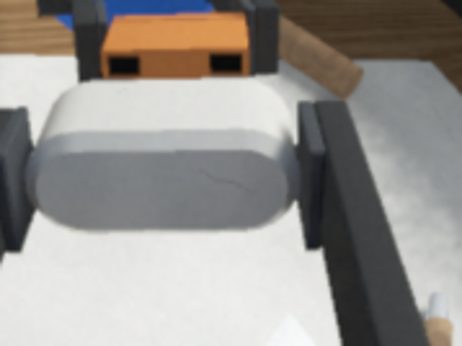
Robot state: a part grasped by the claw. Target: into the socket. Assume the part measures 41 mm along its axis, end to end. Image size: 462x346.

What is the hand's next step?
It's lined up and straight, so guide it straight in.

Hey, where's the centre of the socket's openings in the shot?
(174, 64)

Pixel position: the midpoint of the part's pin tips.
(172, 85)

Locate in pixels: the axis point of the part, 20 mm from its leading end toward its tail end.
(167, 130)

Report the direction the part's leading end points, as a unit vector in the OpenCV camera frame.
[-0.03, -0.40, 0.92]

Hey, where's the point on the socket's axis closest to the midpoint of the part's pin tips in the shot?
(172, 84)

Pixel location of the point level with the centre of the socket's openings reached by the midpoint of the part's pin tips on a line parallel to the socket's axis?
(174, 66)

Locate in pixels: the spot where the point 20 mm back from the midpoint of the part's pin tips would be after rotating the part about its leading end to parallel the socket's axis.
(167, 130)
